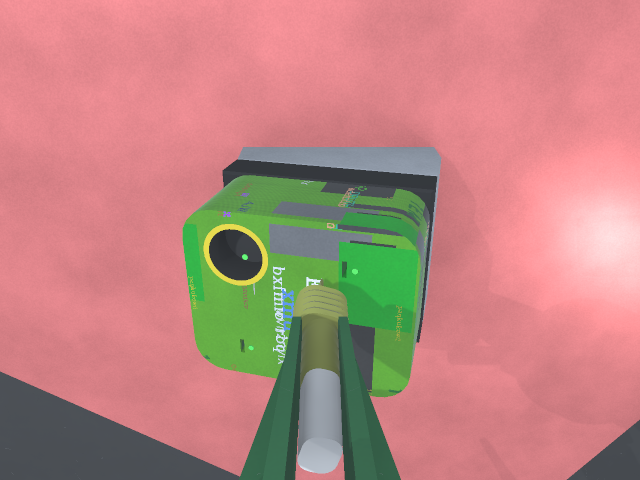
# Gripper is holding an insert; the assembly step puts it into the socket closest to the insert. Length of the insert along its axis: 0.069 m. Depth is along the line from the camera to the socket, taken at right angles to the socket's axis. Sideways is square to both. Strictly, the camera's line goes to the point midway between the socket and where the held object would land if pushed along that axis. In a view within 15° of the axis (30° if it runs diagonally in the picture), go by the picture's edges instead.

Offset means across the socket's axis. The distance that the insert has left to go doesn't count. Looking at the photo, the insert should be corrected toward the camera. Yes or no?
Yes
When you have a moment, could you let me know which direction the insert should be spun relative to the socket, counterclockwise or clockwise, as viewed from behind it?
Counterclockwise
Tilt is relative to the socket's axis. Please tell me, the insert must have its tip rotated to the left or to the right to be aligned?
To the right.
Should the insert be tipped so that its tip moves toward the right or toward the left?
Its tip should move toward the right.
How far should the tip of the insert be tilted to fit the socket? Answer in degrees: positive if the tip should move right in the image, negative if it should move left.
+14°
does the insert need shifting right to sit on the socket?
yes
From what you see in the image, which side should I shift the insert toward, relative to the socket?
The right
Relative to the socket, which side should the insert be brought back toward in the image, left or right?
Right
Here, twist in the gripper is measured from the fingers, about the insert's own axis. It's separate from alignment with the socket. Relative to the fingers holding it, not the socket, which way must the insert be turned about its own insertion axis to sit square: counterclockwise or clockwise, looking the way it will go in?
Counterclockwise
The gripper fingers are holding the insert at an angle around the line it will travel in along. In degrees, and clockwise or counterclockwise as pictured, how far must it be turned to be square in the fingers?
16 degrees, counterclockwise
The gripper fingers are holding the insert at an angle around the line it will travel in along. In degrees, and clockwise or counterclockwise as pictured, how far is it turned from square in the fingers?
16 degrees, clockwise
